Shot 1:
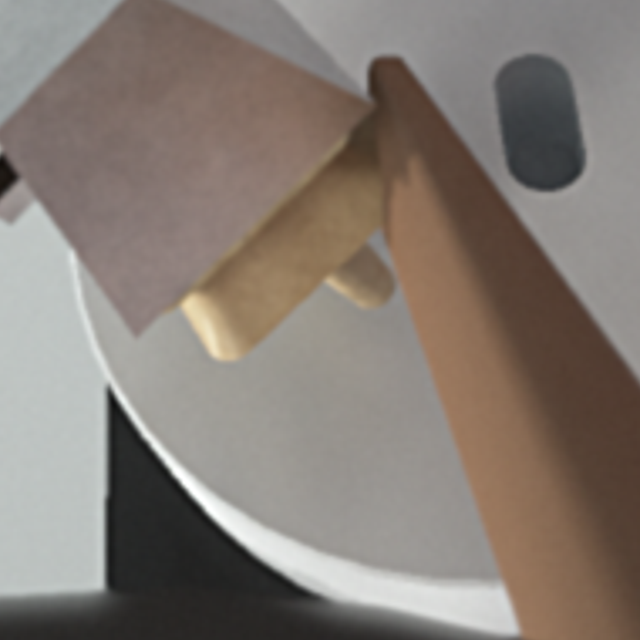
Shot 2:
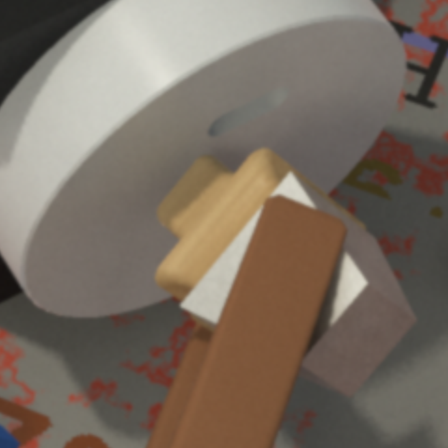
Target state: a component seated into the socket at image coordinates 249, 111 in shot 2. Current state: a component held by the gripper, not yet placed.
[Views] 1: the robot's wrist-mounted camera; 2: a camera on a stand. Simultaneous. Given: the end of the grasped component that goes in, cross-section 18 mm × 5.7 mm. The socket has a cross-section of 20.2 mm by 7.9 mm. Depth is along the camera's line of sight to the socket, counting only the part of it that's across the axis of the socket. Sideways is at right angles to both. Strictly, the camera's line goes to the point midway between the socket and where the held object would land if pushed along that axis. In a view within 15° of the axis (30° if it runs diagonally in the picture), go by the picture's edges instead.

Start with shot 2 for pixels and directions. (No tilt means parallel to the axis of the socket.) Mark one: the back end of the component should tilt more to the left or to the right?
left
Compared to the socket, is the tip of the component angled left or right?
Left.
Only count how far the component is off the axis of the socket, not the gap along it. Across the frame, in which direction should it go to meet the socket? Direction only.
right
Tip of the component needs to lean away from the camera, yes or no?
No
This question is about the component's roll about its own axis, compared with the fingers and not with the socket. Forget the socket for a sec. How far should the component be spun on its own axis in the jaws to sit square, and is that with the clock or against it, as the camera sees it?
29.7 degrees with the clock
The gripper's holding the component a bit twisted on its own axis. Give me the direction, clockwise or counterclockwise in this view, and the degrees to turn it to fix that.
Clockwise, 29.7°
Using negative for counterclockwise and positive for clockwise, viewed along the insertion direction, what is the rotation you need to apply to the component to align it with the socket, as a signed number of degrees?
+31.5°
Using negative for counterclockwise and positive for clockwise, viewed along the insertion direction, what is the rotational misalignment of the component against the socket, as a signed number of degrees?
-31.5°
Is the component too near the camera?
No
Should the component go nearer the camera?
Yes
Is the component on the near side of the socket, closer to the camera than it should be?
No
